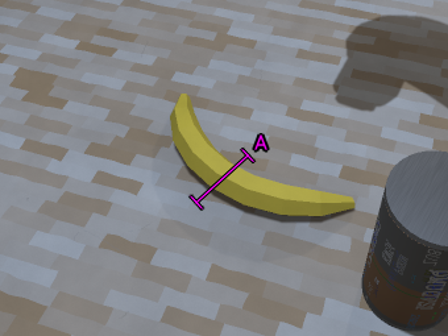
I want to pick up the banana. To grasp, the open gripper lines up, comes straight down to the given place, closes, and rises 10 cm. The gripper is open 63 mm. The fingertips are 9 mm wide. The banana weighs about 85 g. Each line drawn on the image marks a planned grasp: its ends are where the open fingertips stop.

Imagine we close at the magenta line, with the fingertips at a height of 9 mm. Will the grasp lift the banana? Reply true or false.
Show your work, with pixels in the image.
Open fingertips: (196, 202) and (247, 155)
Way in: clear.
The fingers overlap it by 16 mm from their tips.
Width at the pads: 29 mm
Once gripped, the pads press on it head-on.
Weight: about 85 g
Center of mass: (233, 167), 12 mm horizontally from the middle of where it's gripped
The pads can hold that.
Answer: true
